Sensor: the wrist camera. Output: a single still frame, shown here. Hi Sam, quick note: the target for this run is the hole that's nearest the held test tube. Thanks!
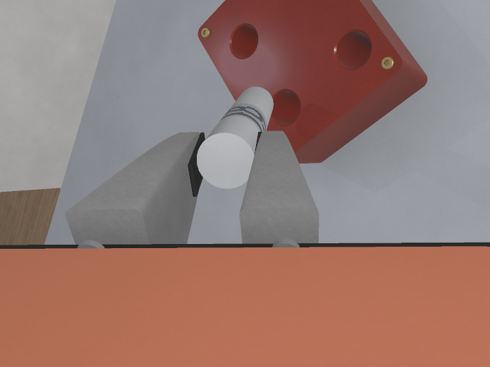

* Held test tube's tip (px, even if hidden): x=256, y=103
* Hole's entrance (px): x=284, y=107
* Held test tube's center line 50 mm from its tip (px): x=242, y=129
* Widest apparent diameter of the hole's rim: 34 px
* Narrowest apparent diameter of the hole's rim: 29 px
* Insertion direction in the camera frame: [0.49, -0.03, 0.87]
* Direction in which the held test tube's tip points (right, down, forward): [0.03, -0.31, 0.95]
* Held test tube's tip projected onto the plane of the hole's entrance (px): x=278, y=107
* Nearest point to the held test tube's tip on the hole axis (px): x=262, y=103
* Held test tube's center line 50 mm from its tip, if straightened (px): x=176, y=89
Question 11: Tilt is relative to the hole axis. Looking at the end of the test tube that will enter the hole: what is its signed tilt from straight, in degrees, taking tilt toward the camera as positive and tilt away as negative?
-30°
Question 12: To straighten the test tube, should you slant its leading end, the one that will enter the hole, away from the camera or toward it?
toward
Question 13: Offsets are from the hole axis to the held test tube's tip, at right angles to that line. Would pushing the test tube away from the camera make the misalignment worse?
Yes
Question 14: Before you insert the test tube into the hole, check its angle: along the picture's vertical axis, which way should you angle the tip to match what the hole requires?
Down
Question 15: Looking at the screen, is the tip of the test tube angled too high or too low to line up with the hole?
Too high
